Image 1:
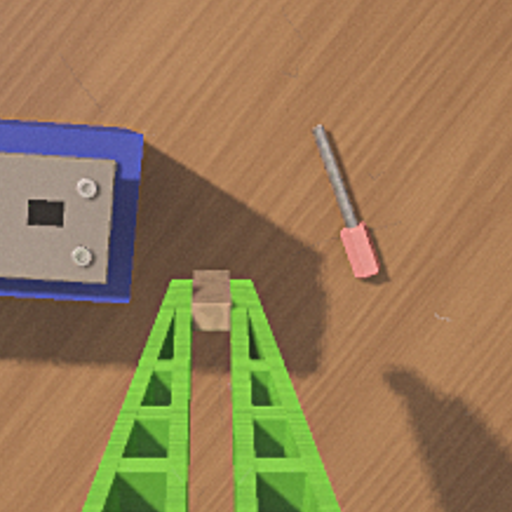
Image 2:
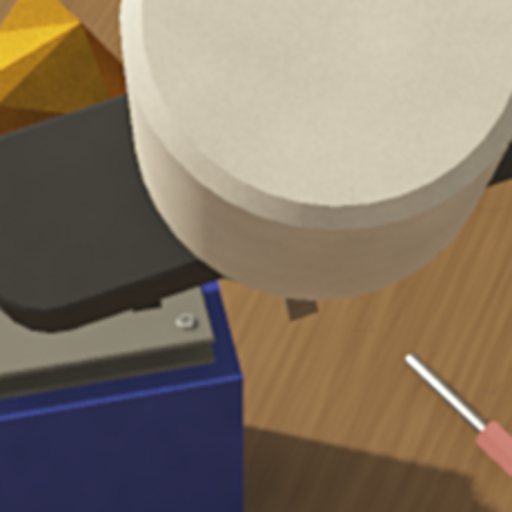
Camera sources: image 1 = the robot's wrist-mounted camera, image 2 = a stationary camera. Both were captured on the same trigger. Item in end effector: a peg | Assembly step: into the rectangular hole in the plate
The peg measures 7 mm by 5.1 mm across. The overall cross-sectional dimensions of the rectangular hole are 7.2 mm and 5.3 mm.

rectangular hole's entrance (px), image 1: x=45, y=213
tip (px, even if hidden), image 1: x=211, y=281
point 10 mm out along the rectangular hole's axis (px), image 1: x=44, y=219
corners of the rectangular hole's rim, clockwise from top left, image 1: x=28, y=199, x=64, y=201, x=62, y=227, x=27, y=225
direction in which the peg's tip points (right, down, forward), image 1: [0.00, -0.25, 0.97]
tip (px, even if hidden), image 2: x=301, y=309
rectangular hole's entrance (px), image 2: x=146, y=301
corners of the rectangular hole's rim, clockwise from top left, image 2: x=128, y=295, x=159, y=290, x=163, y=307, x=133, y=312
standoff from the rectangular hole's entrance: 2.0 mm
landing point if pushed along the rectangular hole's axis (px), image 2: x=301, y=314
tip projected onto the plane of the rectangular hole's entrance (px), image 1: x=209, y=280
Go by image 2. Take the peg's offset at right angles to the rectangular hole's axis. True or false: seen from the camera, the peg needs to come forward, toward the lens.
False
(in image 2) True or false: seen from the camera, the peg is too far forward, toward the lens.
True
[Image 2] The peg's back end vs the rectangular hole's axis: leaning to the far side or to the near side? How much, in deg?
Can't tell exactly from this view: probably between 18° to the near side and 10° to the far side. I'd look again from closer, or from another side.
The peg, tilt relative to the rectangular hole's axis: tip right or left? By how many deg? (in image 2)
Hard to tell from this view: somewhere between 16° left and 13° right. I'd look again from closer, or from another side.
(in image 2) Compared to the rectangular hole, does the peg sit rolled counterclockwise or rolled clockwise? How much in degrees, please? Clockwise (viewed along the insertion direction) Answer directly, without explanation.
counterclockwise, 6°
